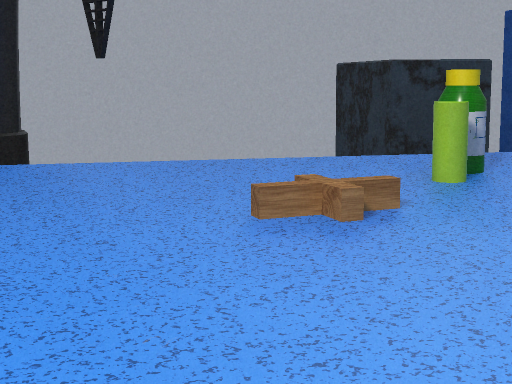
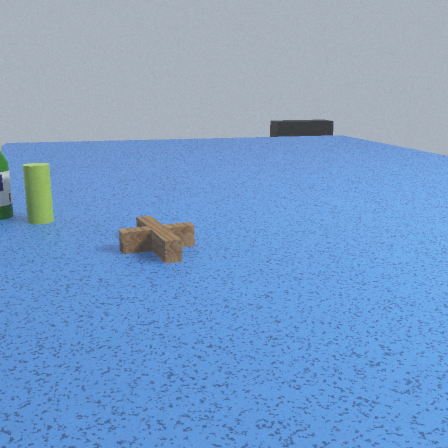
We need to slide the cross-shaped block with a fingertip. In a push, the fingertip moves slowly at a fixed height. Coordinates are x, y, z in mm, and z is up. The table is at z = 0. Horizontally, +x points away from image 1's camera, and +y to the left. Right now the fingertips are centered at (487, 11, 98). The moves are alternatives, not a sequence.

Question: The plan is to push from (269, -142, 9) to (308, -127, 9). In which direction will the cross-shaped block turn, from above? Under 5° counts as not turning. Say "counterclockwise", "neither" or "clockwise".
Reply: clockwise

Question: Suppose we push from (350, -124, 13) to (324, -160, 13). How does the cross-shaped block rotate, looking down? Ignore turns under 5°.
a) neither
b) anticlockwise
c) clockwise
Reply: c

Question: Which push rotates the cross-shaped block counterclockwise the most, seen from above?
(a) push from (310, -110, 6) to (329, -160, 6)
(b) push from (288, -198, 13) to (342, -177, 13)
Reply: (b)

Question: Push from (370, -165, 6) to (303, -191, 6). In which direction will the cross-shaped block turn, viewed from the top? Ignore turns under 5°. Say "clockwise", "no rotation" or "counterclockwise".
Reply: clockwise

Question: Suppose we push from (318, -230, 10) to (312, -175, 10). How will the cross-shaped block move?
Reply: It slides, and turns counterclockwise by about 10° (seen from above).

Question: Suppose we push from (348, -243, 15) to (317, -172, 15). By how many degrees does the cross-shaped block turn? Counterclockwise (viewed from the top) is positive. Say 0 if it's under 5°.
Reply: 0

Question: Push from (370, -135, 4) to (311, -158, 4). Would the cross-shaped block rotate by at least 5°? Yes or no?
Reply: No

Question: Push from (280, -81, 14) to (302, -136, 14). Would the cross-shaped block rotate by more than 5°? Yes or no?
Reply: No

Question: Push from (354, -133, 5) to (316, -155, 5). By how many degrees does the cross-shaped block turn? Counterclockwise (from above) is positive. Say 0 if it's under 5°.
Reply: 0
